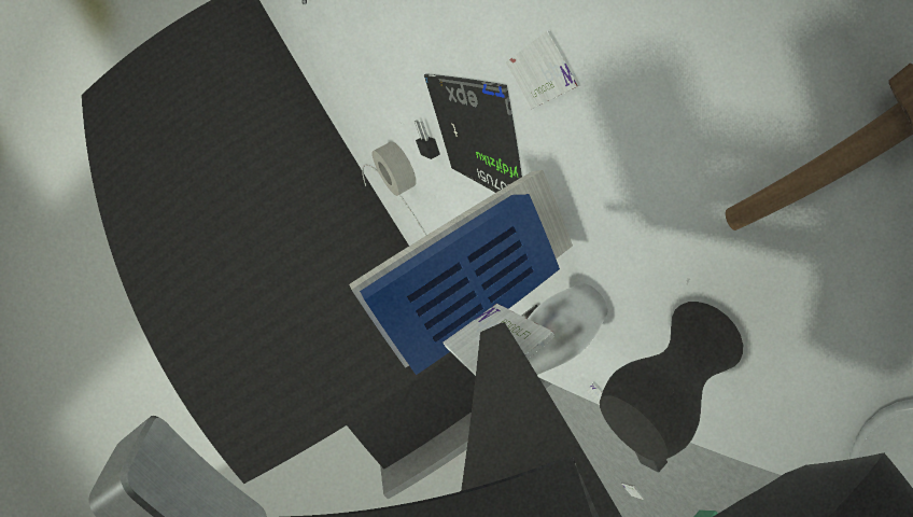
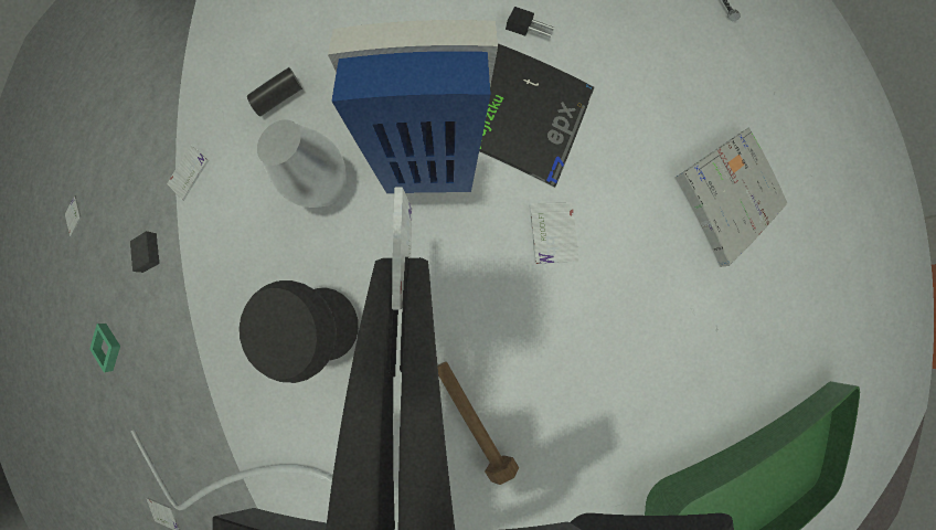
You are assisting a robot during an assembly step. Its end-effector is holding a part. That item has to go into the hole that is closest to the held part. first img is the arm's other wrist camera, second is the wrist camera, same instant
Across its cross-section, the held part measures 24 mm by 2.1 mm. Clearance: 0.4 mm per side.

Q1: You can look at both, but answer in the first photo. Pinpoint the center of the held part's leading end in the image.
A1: (471, 324)
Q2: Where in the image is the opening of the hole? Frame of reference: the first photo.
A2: (451, 309)
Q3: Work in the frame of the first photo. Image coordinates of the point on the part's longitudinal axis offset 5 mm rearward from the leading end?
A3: (477, 329)
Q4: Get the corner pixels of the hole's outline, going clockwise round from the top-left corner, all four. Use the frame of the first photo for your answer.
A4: (424, 324), (474, 290), (477, 295), (427, 330)
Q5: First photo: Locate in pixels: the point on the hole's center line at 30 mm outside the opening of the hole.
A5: (486, 335)
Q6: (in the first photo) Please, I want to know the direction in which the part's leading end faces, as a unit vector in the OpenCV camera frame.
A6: [-0.37, -0.15, 0.91]
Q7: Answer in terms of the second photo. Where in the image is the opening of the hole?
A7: (406, 141)
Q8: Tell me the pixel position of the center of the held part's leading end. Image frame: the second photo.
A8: (404, 198)
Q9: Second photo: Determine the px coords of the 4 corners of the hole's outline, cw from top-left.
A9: (395, 123), (406, 122), (414, 156), (406, 157)
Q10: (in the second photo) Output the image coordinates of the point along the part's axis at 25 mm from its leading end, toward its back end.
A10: (402, 283)
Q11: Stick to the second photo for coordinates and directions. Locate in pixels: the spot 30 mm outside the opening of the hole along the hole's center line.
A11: (404, 235)
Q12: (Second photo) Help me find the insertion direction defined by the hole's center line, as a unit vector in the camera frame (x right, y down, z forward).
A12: [-0.01, -1.00, 0.08]
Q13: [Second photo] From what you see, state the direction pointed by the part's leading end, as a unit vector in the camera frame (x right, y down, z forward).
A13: [0.00, -1.00, 0.07]
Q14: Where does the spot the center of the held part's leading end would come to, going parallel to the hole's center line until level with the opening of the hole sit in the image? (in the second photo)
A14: (406, 141)
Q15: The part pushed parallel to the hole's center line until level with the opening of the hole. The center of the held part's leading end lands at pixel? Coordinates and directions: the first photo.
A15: (451, 310)
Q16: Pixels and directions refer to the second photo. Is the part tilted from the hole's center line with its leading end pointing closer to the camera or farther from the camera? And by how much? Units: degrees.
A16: closer, 1 degree
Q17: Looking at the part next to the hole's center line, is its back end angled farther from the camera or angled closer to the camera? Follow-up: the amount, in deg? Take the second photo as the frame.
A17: farther, 1 degree
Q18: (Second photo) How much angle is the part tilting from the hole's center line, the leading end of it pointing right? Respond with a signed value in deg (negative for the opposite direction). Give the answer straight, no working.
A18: +1
